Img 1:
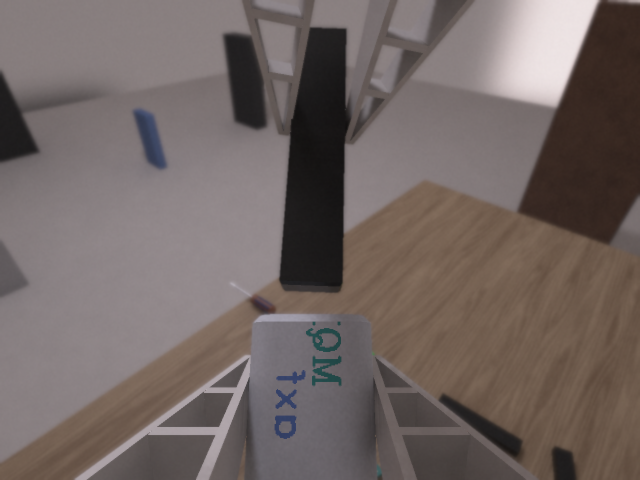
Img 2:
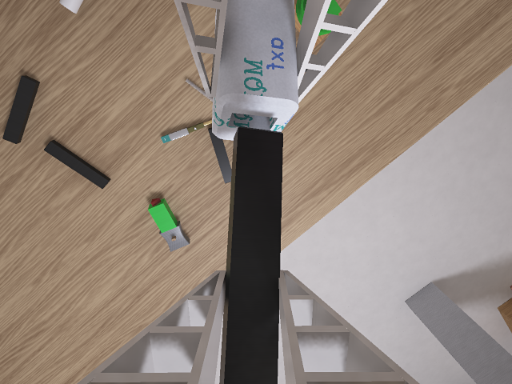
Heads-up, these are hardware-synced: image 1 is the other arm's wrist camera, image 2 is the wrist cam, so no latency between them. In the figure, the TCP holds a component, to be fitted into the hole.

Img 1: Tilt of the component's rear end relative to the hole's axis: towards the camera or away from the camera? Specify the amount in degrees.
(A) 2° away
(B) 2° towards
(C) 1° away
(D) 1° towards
A
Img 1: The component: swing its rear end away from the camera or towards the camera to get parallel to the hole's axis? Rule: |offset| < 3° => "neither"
neither
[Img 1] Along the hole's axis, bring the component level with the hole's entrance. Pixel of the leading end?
(310, 317)
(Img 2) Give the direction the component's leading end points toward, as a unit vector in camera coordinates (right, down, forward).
[0.04, -0.98, 0.20]
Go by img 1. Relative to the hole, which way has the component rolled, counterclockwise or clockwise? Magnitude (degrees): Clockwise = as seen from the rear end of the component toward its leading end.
0°
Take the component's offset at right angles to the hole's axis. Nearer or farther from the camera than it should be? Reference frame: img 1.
nearer
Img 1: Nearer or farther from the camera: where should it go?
farther
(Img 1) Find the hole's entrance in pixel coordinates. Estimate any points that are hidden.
(314, 319)
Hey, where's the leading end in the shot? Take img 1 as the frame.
(311, 289)
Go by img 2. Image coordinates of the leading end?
(257, 133)
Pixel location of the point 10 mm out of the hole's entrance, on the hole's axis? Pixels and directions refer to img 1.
(314, 281)
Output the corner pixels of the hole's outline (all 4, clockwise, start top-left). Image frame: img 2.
(232, 112), (278, 117), (269, 130), (227, 126)
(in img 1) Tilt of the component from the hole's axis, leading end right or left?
Left
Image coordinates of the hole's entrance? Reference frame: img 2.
(252, 122)
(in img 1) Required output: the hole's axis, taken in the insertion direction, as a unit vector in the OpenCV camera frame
[0.00, 0.95, -0.30]
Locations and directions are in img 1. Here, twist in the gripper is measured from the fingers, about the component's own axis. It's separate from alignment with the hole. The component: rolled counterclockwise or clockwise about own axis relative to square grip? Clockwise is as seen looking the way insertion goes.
Clockwise
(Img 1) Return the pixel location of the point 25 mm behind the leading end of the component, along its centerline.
(315, 198)
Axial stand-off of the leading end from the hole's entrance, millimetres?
7 mm
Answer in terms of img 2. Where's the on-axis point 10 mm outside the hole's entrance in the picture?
(252, 147)
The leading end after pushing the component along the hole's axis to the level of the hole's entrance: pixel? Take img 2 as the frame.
(257, 114)
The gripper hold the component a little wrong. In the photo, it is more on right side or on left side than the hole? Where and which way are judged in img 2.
Right side
